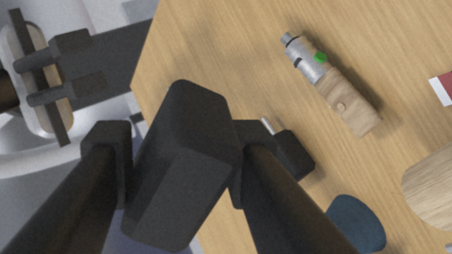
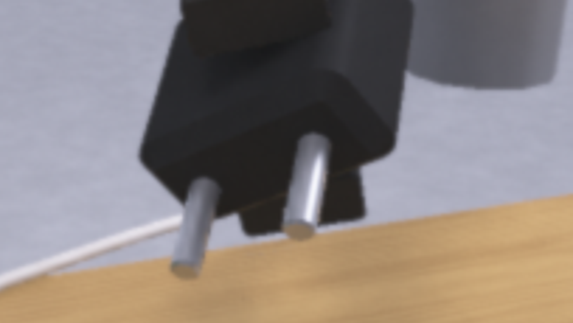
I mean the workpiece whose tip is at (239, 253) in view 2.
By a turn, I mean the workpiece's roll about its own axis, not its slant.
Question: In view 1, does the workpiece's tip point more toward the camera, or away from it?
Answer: away
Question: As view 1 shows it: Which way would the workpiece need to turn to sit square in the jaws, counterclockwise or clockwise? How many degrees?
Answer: counterclockwise, 25°
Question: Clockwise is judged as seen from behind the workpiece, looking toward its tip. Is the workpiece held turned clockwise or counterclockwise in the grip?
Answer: clockwise
